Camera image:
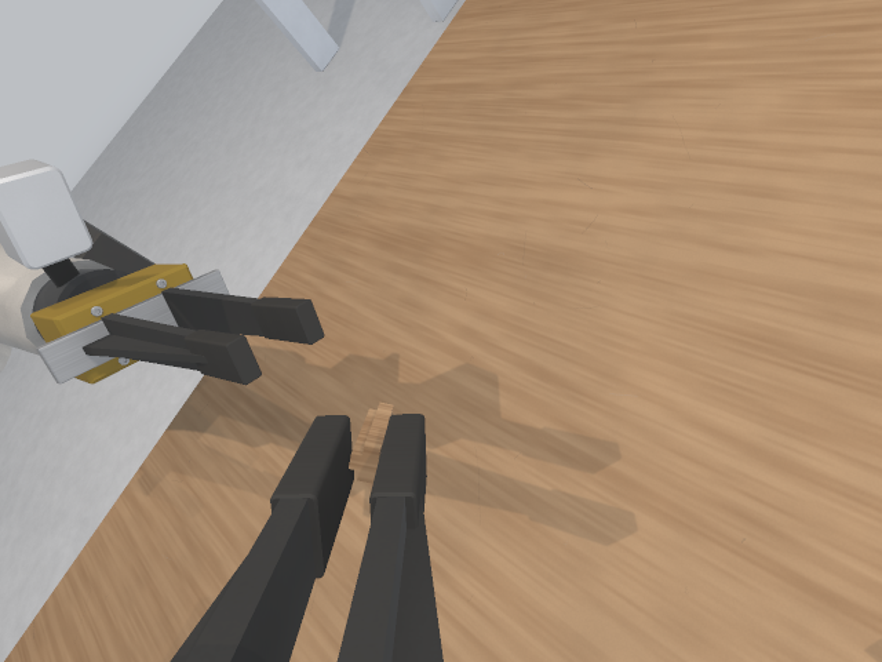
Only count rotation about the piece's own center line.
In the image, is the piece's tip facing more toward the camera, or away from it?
away

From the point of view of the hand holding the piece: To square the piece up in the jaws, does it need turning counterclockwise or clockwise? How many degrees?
13.5 deg counterclockwise

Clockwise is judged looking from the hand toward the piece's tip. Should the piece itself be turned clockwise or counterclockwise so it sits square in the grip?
counterclockwise
